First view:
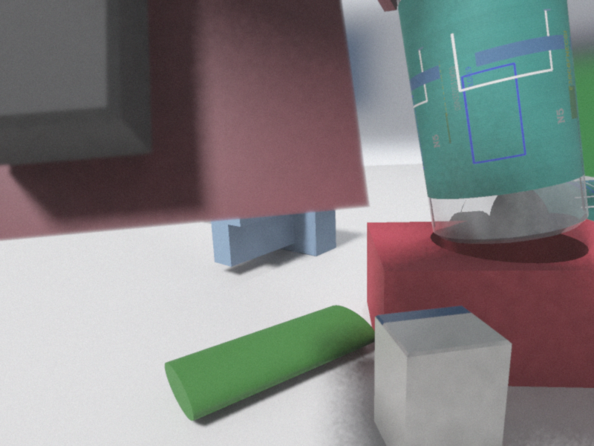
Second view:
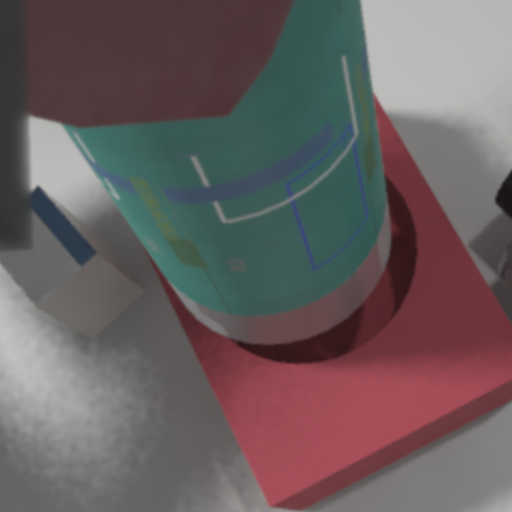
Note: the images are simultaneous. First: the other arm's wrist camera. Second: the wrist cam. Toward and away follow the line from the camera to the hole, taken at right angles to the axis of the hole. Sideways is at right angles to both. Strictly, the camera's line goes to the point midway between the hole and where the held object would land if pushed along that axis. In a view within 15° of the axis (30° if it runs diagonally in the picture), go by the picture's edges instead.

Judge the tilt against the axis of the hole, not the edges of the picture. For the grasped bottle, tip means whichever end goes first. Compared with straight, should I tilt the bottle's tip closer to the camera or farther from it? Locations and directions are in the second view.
Farther from the camera.
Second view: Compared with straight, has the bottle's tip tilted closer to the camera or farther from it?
Closer to the camera.
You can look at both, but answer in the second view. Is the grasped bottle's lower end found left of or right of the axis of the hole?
Left
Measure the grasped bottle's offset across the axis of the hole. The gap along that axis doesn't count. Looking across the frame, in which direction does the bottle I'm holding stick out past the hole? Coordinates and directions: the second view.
To the left.
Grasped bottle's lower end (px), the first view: (505, 226)
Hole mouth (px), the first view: (503, 240)
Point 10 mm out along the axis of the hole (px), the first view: (505, 212)
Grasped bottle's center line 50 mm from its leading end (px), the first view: (485, 78)
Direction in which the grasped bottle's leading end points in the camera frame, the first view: [0.20, 0.97, 0.14]
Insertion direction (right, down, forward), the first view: [0.04, 0.97, 0.23]
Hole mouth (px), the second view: (302, 252)
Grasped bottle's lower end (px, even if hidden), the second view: (280, 246)
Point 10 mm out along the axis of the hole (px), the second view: (294, 236)
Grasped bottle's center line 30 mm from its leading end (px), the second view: (246, 157)
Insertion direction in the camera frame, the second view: [0.14, 0.17, 0.97]
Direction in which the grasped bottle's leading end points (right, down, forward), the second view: [0.15, 0.35, 0.92]
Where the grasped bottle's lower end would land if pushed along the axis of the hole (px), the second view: (285, 255)
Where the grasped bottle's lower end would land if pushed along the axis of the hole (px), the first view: (503, 243)
